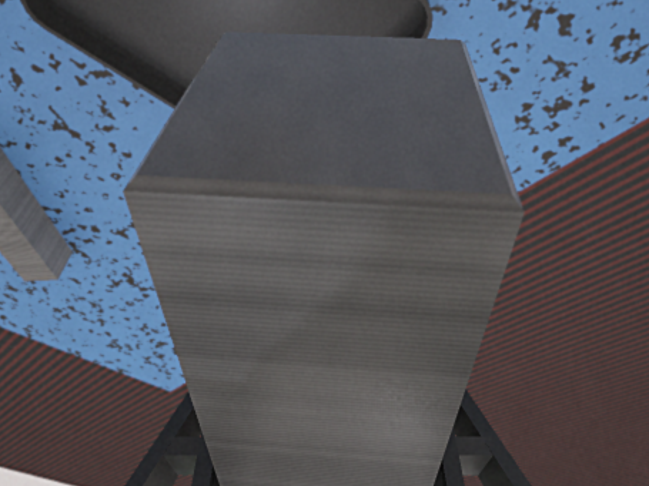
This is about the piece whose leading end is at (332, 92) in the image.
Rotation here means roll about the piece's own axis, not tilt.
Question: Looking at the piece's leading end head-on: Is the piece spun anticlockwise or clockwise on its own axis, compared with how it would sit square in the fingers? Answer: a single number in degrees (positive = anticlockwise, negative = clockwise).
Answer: -4

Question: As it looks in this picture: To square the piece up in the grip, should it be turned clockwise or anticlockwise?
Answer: Anticlockwise

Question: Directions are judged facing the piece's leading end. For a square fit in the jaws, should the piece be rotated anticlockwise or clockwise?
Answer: Anticlockwise

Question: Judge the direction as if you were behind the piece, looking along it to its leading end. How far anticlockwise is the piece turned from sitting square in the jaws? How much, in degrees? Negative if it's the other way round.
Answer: +4
